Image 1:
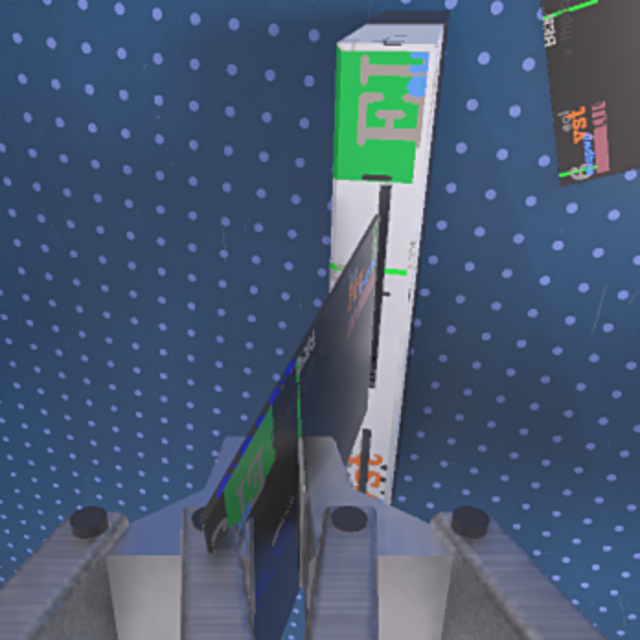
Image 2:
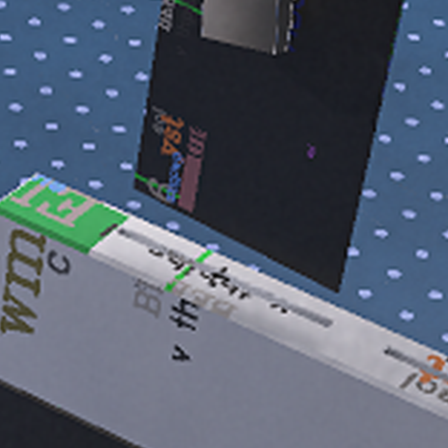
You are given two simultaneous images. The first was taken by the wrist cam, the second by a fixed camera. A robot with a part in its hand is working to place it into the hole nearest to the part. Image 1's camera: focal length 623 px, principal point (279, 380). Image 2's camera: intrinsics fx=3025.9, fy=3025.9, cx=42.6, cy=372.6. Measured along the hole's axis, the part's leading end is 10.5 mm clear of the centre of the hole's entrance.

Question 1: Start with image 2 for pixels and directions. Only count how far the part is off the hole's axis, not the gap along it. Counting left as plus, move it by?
1 mm
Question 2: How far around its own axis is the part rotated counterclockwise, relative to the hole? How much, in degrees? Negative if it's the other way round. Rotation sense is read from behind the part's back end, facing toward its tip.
0
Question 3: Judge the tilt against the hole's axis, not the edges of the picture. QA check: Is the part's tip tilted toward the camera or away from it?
The tip is tilted 7° away from the camera.
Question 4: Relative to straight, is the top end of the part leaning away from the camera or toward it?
It leans 7 degrees toward the camera.
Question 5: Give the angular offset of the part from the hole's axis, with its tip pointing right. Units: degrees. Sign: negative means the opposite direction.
-1
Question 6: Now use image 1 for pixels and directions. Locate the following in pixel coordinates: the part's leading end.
(371, 322)
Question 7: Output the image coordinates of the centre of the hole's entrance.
(376, 297)
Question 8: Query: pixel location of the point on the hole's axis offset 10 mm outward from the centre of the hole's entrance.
(372, 315)
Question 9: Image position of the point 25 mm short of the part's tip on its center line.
(343, 384)
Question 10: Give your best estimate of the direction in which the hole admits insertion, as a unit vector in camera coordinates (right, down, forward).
[0.24, -0.54, 0.81]
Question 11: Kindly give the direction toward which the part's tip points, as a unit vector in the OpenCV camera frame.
[0.34, -0.58, 0.74]
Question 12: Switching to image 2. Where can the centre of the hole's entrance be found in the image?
(222, 275)
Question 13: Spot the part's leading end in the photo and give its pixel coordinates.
(234, 239)
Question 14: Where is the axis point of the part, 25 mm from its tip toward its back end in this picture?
(250, 154)
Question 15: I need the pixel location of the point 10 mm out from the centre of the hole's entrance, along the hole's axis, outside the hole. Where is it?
(228, 239)
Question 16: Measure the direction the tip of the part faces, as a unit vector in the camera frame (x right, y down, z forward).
[-0.10, 0.72, 0.69]
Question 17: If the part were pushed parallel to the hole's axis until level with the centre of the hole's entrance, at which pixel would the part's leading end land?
(228, 278)
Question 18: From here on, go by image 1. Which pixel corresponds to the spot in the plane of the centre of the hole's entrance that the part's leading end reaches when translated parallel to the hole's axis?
(376, 302)
